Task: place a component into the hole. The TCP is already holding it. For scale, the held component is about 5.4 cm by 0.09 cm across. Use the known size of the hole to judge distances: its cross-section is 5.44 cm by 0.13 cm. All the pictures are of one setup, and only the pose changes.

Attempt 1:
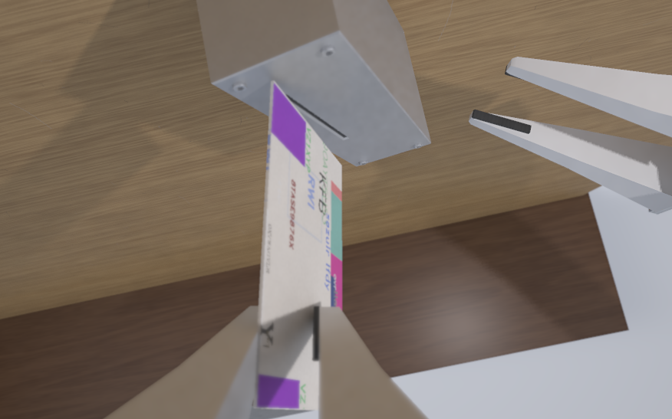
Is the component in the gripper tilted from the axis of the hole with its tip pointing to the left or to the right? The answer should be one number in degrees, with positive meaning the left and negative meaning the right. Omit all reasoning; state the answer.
-11
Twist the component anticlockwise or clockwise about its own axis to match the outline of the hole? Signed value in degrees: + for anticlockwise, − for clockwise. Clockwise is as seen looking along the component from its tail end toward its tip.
2
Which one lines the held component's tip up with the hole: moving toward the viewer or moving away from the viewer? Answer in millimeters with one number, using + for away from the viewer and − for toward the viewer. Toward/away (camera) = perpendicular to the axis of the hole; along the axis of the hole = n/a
12.7
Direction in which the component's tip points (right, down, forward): [0.00, -0.94, 0.35]

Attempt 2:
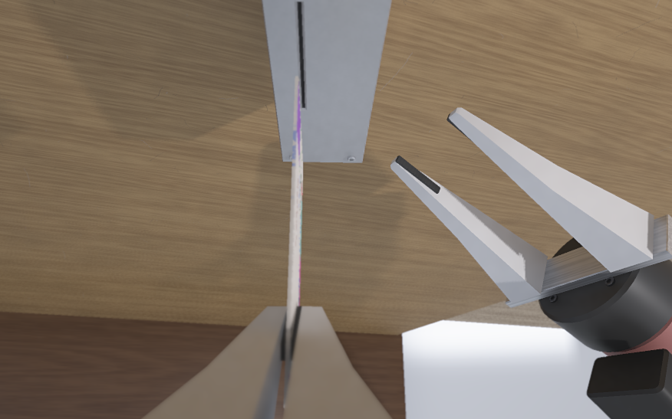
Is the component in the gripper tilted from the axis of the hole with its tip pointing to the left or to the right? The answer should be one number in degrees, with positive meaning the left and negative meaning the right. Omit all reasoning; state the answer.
0
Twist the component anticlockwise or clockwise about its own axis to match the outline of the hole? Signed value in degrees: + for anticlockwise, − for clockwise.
0
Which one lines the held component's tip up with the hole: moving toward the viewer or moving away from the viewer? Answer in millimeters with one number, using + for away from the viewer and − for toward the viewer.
0.0
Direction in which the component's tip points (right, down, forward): [0.00, -0.94, 0.35]

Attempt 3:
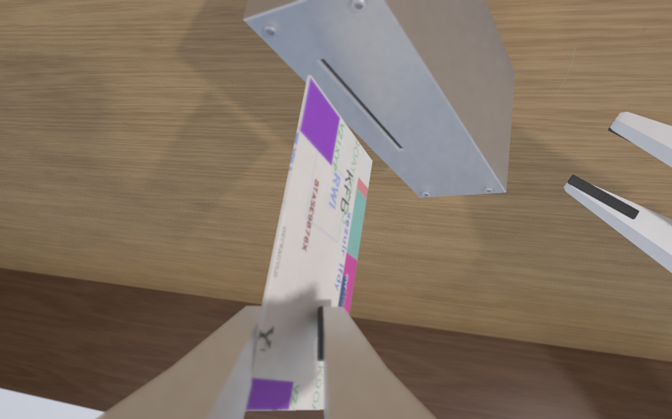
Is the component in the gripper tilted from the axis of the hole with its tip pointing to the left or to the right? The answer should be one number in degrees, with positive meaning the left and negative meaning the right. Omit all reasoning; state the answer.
1
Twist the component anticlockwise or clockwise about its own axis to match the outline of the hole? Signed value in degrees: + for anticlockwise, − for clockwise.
10
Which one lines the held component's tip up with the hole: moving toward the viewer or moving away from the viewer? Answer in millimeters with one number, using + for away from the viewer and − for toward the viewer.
3.7
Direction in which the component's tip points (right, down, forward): [0.16, -0.95, 0.27]

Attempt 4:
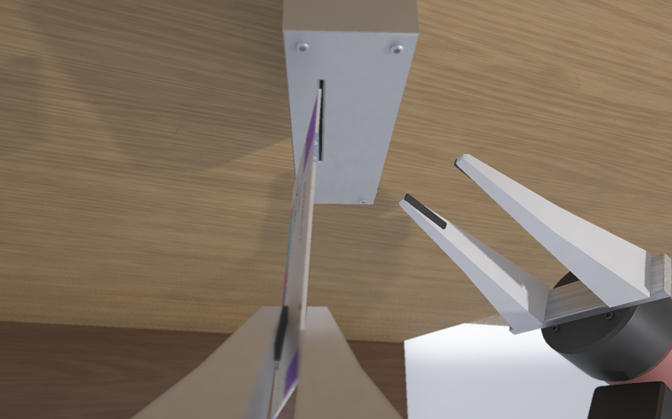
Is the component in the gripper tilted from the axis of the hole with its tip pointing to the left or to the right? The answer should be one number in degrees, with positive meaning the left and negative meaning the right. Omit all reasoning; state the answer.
-3
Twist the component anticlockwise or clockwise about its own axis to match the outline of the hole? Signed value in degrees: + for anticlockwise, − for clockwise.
10
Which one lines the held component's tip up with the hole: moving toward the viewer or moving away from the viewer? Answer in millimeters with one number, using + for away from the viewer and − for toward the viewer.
7.3
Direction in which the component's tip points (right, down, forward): [0.04, -0.86, 0.51]

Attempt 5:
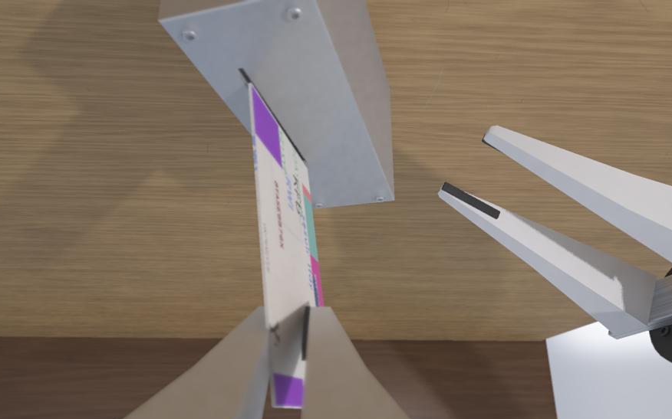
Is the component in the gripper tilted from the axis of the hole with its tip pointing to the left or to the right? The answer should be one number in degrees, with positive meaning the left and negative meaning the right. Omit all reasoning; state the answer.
7
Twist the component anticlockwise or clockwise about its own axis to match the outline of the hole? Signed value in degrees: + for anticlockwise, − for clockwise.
1
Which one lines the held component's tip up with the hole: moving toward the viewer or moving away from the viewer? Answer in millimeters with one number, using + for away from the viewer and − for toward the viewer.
-4.5
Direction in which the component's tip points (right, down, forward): [-0.12, -0.92, 0.38]

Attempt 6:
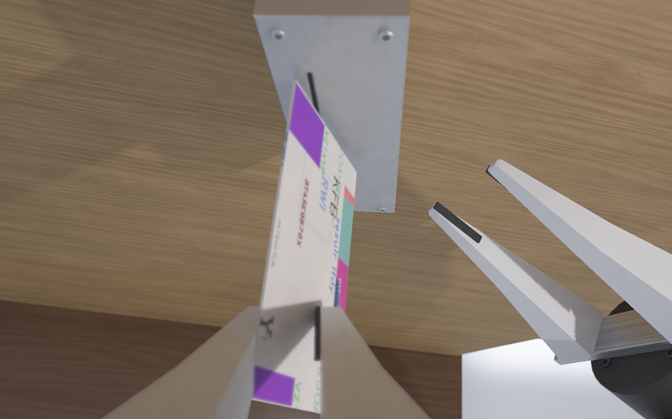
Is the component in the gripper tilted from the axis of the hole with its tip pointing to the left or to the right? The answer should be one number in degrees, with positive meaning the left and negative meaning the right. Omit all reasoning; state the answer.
0
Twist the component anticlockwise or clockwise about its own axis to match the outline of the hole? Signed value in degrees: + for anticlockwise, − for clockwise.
-16
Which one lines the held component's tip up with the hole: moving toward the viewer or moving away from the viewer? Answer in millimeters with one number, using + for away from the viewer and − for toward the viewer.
0.5
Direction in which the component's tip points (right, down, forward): [0.09, -0.92, 0.38]

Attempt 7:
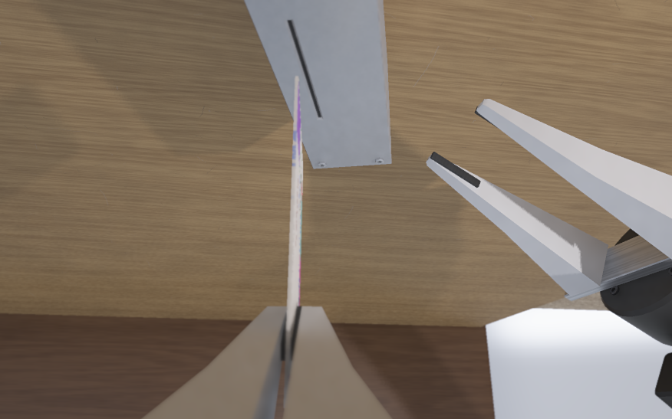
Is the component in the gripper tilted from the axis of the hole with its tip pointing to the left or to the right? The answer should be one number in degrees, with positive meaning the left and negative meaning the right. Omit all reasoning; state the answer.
0
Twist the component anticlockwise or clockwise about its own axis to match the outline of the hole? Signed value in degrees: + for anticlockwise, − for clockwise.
10
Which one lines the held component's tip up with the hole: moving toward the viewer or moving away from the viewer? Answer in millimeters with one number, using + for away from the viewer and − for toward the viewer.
4.9
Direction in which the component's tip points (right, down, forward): [0.00, -0.94, 0.35]

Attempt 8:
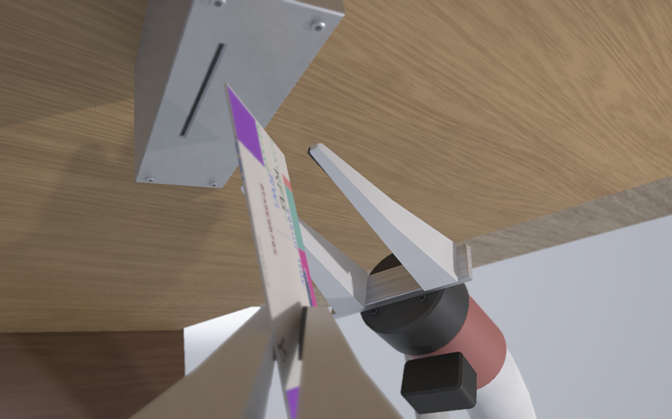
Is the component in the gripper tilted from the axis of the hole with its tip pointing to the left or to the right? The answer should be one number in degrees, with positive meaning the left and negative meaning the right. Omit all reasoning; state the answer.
6
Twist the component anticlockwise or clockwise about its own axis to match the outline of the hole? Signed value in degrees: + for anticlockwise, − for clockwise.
-38
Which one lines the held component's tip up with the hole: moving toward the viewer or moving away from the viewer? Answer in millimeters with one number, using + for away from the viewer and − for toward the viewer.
3.1
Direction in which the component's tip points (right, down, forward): [-0.22, -0.94, 0.25]
